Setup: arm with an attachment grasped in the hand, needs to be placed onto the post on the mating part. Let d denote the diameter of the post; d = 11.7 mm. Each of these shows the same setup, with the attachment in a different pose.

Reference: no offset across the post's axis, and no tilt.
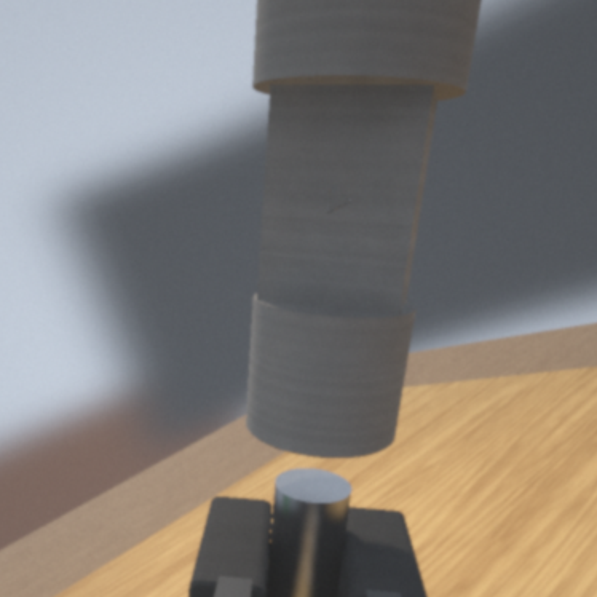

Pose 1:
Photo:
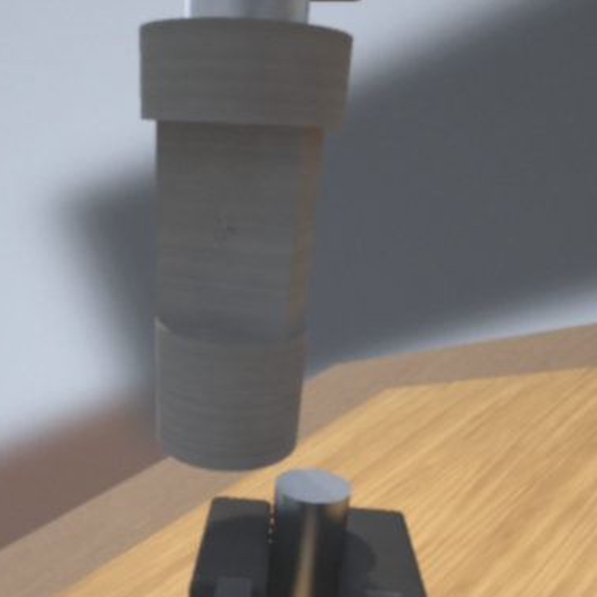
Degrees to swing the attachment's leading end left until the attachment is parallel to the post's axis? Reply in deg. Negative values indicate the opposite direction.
0
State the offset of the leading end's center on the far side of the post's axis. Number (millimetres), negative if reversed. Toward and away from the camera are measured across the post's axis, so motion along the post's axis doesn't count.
2.9

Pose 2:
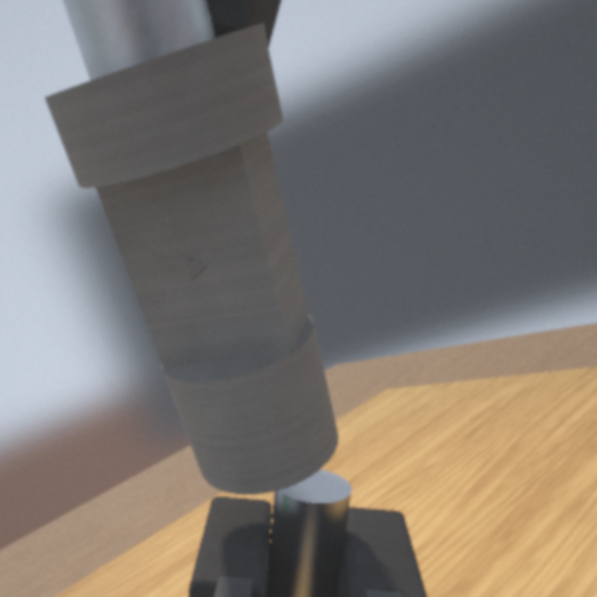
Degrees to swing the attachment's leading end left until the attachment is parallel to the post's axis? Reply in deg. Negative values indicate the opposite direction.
17
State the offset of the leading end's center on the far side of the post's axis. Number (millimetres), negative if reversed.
1.1

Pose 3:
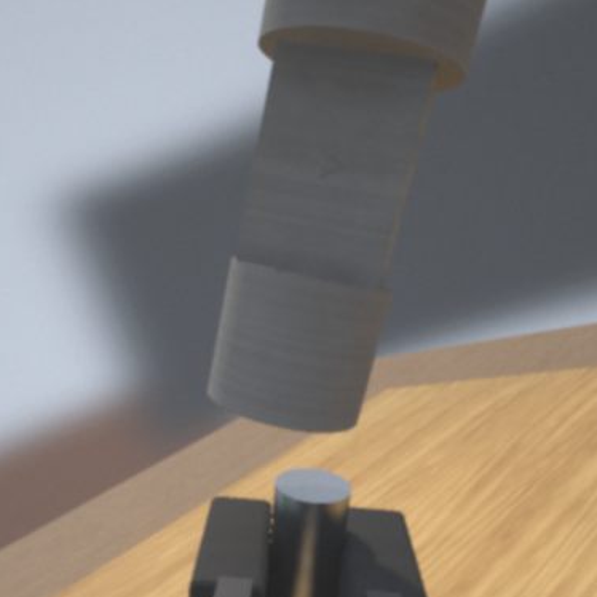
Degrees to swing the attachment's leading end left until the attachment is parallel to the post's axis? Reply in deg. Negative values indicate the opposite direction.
-8
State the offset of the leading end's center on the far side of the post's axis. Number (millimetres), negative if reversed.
-2.1

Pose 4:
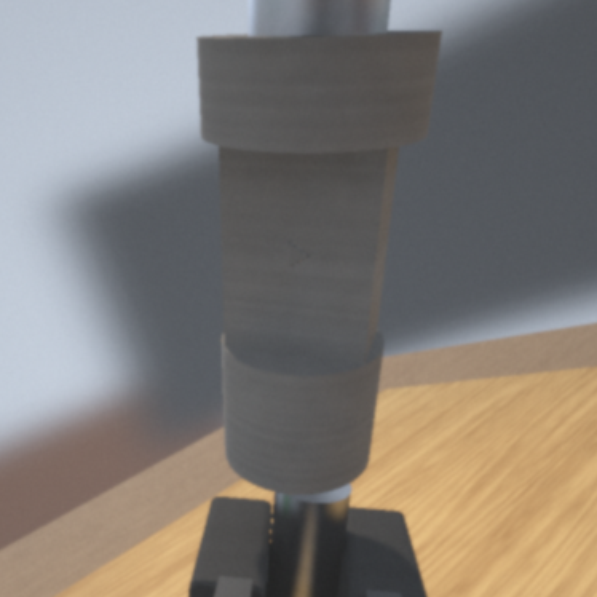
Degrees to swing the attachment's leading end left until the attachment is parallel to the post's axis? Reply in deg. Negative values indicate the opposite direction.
2
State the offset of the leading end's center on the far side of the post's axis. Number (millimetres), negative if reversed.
0.7

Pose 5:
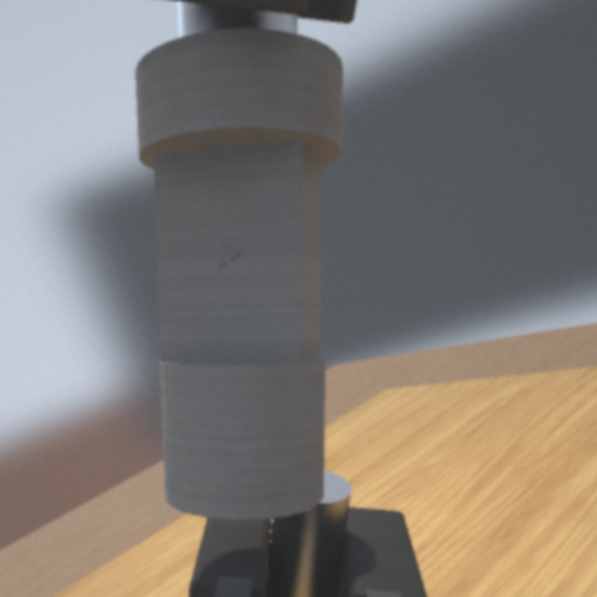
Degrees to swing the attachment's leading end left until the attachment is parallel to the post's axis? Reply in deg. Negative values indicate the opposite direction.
5
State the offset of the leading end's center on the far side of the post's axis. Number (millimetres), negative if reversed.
-10.5

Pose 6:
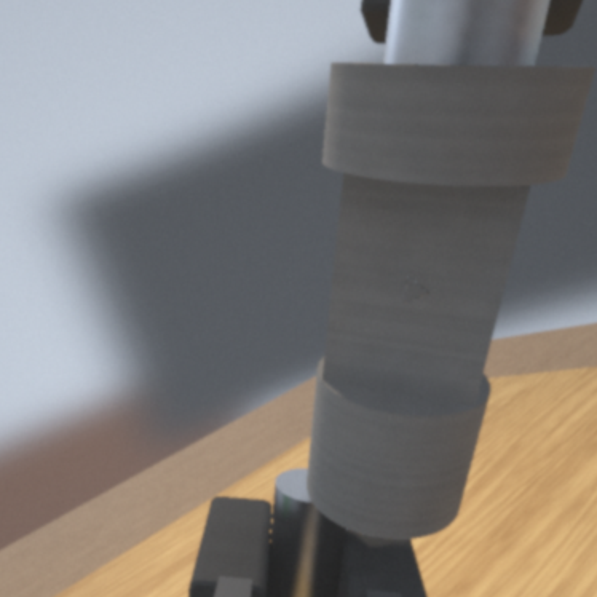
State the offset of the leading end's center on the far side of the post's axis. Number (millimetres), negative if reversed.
-2.7

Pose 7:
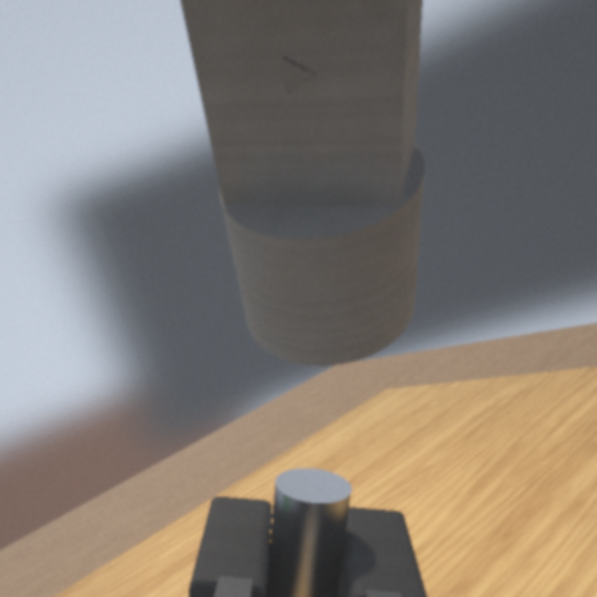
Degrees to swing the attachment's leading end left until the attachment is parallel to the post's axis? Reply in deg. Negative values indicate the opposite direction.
8
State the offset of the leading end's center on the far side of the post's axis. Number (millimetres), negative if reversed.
-3.3
